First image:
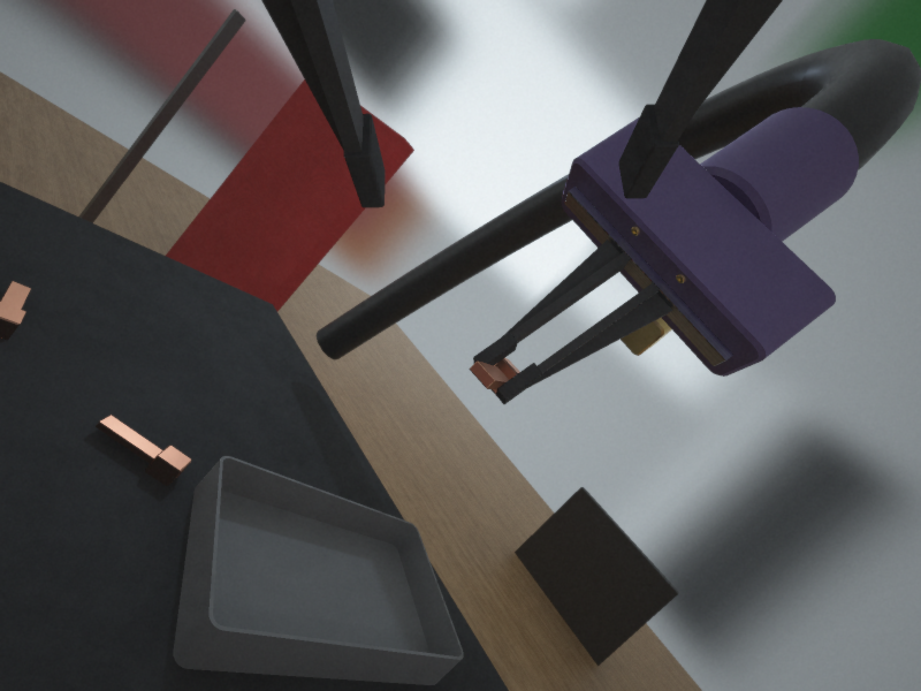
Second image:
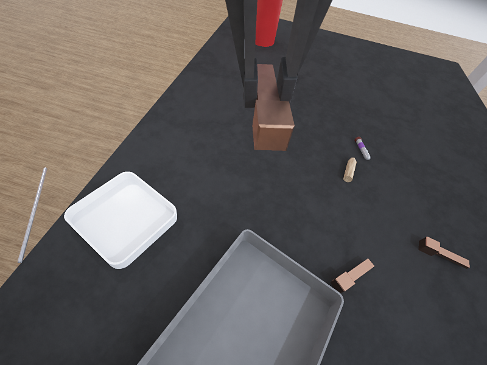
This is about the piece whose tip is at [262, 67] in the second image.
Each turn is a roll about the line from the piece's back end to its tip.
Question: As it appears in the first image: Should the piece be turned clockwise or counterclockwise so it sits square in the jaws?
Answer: Clockwise

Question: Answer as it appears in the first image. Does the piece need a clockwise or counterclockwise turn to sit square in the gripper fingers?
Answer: Clockwise
